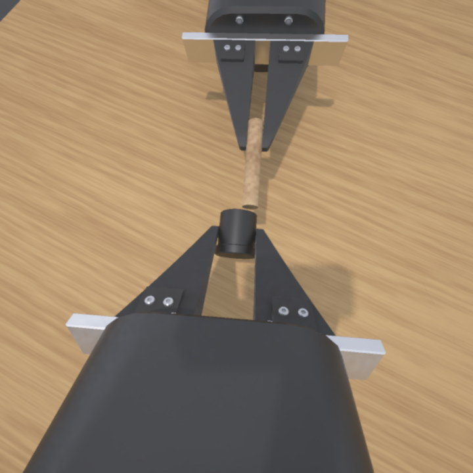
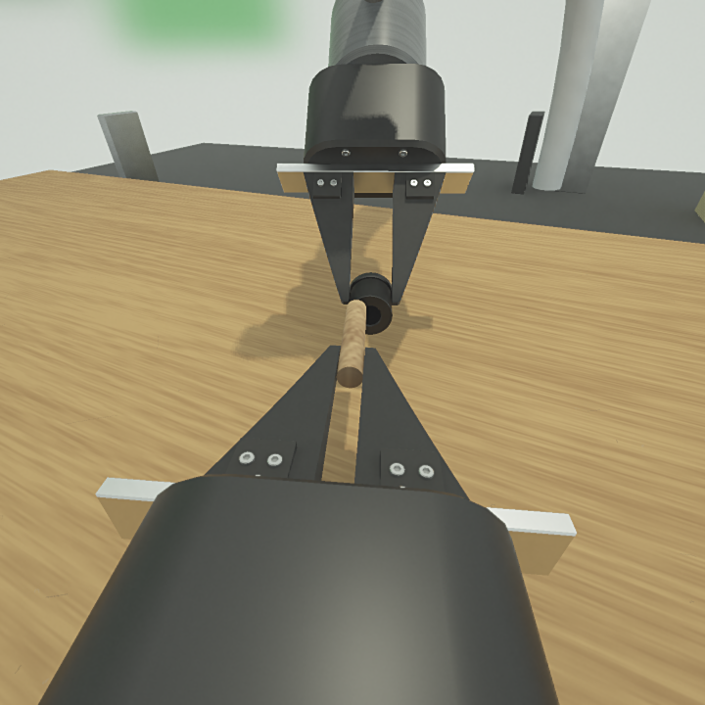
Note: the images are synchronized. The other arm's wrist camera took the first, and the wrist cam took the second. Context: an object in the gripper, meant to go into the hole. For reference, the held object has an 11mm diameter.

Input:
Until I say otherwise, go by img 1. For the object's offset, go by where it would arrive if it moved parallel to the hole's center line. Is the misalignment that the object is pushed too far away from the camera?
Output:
No
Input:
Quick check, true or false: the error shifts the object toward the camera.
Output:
True
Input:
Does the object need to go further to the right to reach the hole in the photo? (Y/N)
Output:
N
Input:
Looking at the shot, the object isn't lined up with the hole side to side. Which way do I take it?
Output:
Left
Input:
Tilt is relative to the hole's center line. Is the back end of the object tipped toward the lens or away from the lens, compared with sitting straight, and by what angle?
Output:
Toward the lens, 2°
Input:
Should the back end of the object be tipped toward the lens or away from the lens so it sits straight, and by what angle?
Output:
Away from the lens, 2°
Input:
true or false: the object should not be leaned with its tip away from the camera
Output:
true
